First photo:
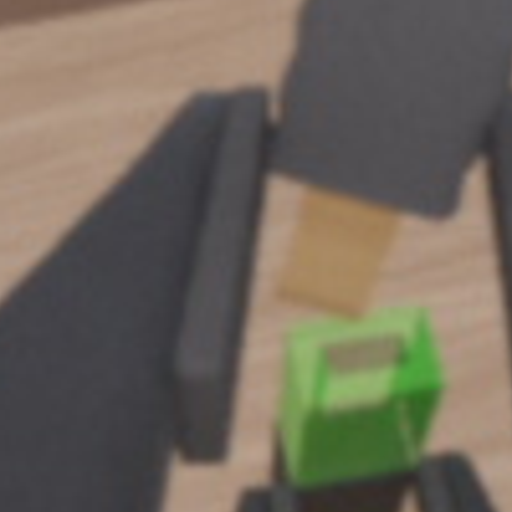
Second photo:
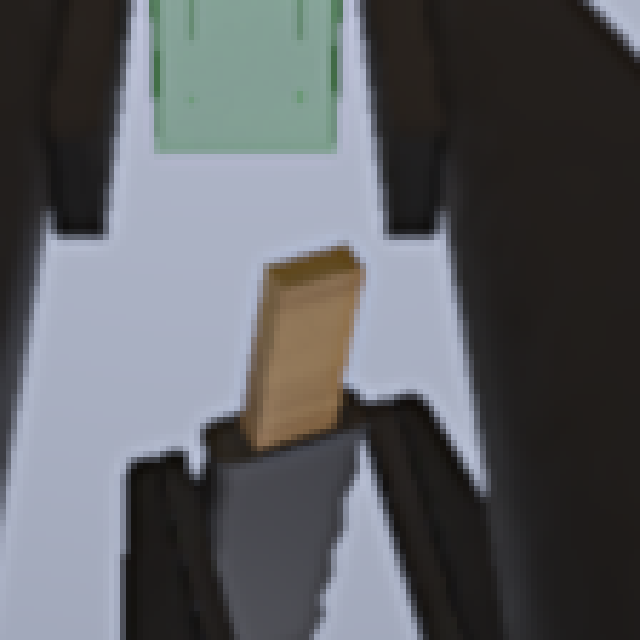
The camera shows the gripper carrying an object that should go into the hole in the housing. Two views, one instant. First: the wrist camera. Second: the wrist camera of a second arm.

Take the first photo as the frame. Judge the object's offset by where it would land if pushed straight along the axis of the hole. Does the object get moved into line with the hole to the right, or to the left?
right

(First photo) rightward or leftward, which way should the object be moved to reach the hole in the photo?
rightward

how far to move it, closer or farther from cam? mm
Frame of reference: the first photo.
farther, 2.3 mm

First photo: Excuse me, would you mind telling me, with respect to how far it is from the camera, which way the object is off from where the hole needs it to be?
Too near the camera

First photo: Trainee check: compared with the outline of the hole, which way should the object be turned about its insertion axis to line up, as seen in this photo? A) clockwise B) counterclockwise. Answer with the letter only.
B

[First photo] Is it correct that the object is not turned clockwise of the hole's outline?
No

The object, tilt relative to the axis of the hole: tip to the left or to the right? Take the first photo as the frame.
Left

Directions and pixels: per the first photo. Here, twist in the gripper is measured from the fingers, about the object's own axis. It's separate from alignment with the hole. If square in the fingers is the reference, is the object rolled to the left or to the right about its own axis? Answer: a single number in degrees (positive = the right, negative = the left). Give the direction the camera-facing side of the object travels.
-12
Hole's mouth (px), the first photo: [365, 354]
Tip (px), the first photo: [319, 296]
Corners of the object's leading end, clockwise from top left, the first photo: [280, 268], [367, 293], [359, 325], [271, 299]
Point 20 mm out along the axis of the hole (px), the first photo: [391, 228]
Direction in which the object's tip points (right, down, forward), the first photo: [-0.20, 0.68, 0.71]
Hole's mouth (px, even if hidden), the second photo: [245, 116]
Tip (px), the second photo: [315, 265]
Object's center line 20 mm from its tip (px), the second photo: [281, 452]
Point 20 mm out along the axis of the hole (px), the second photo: [245, 332]
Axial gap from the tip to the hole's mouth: 12.7 mm
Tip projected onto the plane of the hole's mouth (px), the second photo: [320, 122]
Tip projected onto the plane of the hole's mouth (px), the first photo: [308, 371]
